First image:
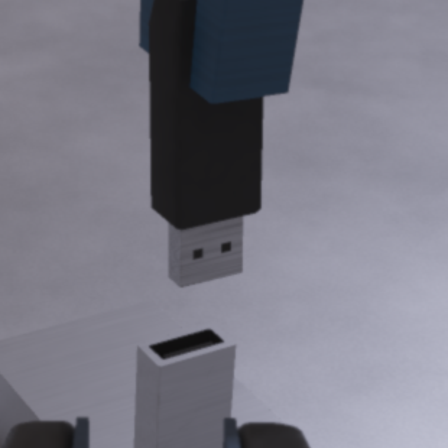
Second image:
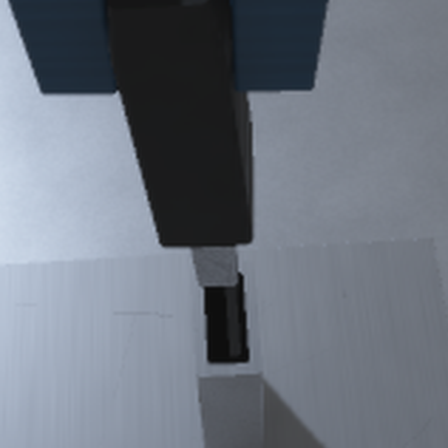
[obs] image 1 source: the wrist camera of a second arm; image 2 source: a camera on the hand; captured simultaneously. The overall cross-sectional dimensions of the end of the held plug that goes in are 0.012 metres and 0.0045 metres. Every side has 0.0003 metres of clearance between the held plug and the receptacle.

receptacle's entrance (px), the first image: [186, 343]
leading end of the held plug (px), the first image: [205, 275]
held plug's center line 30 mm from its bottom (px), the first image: [206, 108]
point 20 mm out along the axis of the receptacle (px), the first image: [192, 241]
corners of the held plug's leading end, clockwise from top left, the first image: [167, 277], [230, 262], [243, 273], [179, 288]
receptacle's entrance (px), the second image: [225, 317]
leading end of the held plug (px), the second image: [218, 242]
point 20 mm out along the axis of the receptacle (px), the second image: [220, 231]
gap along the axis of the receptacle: 12.6 mm
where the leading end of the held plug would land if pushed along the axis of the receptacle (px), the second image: [222, 294]
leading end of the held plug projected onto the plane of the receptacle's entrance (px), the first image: [201, 338]
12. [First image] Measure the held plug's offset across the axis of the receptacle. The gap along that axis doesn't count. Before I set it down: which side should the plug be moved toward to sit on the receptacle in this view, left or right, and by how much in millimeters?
Left, 2.5 millimeters
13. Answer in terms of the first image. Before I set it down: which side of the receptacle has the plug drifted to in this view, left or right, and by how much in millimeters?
Right, 2.5 millimeters
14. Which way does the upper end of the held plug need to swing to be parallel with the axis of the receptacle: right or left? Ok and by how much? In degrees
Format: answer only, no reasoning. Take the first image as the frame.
right, 3°
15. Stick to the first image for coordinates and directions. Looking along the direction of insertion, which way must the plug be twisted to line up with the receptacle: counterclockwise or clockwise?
counterclockwise
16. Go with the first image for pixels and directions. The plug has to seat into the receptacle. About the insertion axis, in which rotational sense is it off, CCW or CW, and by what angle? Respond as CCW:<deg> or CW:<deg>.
CW:4
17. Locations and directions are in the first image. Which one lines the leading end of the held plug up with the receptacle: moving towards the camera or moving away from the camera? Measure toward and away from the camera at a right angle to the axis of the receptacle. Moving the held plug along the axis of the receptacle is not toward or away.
towards
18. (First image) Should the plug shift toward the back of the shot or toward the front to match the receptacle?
Toward the front
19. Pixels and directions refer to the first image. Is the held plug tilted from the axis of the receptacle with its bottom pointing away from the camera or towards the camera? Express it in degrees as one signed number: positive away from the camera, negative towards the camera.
-3
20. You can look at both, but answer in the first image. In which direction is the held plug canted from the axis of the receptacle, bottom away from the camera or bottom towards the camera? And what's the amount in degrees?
towards, 3°
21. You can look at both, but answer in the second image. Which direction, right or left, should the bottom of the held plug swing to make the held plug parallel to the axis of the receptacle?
left
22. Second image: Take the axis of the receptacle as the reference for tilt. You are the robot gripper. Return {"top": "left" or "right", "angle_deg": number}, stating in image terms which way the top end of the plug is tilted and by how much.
{"top": "left", "angle_deg": 4}
